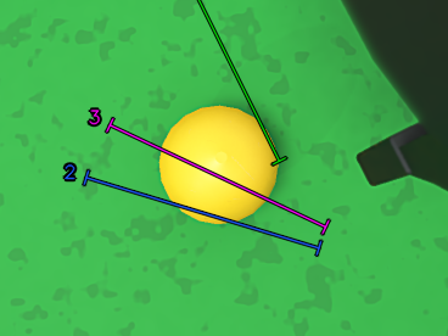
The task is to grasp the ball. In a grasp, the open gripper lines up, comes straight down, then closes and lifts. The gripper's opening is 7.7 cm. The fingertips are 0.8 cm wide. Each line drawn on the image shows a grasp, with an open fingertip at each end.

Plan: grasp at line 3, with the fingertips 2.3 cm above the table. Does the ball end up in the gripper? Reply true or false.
true
